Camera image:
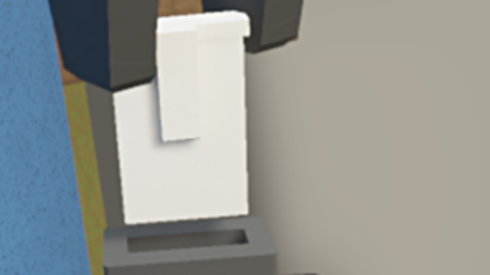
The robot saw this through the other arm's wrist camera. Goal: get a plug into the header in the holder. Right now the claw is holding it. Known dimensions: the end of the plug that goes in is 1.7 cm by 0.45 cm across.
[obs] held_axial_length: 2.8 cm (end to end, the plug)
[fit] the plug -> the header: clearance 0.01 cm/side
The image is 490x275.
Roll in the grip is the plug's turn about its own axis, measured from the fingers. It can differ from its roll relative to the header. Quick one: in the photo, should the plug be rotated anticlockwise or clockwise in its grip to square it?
It should be rotated anticlockwise in its grip.

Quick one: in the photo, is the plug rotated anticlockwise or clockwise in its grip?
It's rotated clockwise in its grip.
